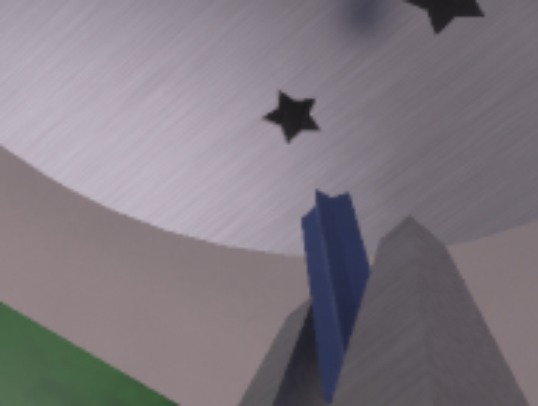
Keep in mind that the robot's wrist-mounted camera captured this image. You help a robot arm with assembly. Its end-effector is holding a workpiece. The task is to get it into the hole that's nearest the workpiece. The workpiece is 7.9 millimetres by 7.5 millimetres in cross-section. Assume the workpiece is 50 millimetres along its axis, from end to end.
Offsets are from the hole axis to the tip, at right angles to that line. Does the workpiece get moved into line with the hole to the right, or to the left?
left
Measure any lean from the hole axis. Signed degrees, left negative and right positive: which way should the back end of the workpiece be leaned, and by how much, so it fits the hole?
-6°
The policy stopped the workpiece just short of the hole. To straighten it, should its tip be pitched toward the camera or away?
Its tip should be pitched toward the camera.
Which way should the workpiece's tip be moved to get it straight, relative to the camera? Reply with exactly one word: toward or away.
toward
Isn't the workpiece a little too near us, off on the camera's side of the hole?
Yes
